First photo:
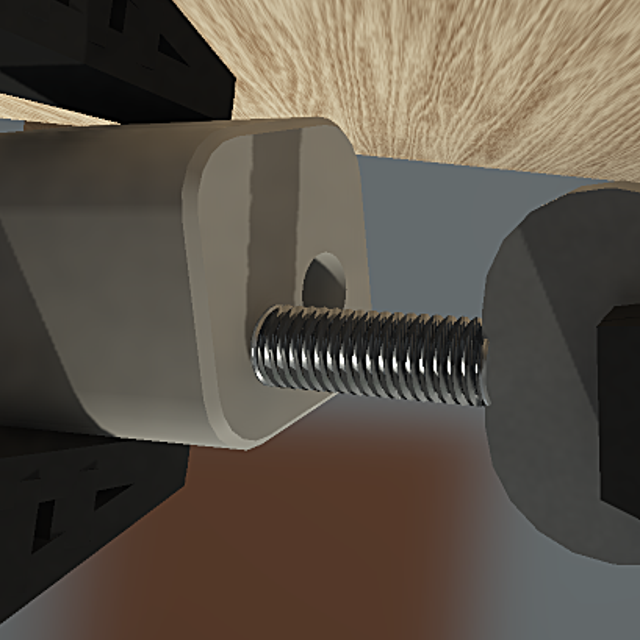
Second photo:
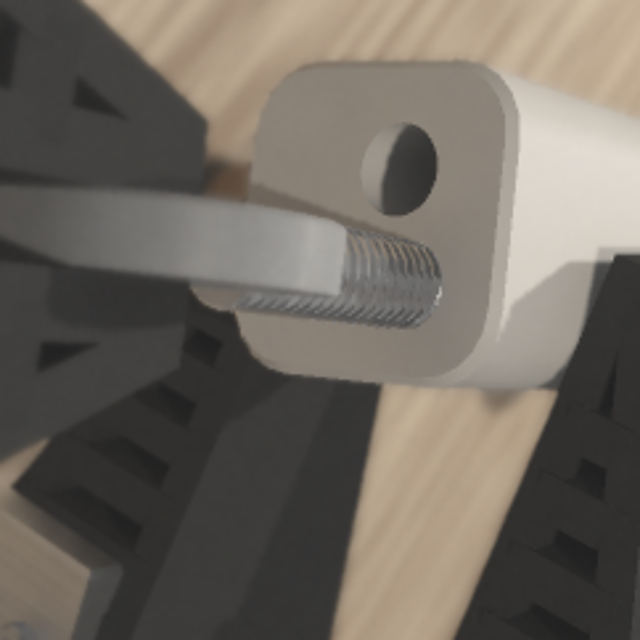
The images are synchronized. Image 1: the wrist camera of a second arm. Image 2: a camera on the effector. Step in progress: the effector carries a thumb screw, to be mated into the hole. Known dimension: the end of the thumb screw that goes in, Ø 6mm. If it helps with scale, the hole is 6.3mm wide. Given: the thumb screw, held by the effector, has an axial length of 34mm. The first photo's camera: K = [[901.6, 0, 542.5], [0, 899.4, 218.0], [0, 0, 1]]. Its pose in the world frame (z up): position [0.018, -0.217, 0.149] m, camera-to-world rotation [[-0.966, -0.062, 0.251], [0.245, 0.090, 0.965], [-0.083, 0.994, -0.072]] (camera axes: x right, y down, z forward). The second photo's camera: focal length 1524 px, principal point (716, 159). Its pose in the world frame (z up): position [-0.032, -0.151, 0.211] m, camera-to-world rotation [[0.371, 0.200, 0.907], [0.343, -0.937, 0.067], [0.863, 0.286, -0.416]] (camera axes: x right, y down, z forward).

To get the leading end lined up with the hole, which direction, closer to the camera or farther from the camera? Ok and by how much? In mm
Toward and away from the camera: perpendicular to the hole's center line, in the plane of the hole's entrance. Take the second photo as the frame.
Farther, 2.6 mm

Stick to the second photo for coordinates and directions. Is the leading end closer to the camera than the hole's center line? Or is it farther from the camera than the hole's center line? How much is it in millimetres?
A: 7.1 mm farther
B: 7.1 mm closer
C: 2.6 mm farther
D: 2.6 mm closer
D

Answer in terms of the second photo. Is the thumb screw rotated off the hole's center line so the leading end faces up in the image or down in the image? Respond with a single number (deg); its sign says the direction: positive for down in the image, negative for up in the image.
1.5

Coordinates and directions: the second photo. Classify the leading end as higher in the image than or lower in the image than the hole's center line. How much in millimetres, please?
Lower, 7.4 mm

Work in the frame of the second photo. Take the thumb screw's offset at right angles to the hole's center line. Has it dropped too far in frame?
Yes

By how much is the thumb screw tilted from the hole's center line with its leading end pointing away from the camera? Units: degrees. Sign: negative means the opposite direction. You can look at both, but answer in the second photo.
1.7

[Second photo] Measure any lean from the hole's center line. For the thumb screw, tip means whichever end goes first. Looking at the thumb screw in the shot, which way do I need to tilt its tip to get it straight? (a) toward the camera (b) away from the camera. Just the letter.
a

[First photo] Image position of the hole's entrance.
(325, 292)

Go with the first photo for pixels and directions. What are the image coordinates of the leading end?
(272, 344)

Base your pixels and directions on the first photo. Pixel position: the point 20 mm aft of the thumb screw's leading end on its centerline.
(541, 367)

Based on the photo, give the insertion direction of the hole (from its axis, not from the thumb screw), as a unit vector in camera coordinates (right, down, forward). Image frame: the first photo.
[-0.95, 0.00, 0.32]

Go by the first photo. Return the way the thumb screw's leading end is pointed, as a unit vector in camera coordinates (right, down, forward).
[-0.96, -0.03, 0.29]

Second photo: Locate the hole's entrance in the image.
(399, 169)

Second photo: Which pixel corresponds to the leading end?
(407, 285)

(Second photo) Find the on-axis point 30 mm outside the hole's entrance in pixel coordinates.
(18, 84)

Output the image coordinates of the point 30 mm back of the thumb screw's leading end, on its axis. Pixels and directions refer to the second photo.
(36, 227)

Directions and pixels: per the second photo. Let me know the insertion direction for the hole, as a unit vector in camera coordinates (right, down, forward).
[0.44, 0.14, 0.89]

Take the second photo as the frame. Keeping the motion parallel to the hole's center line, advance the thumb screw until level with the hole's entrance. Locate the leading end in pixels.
(409, 285)

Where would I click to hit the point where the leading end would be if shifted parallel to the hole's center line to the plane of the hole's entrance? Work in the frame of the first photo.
(269, 344)
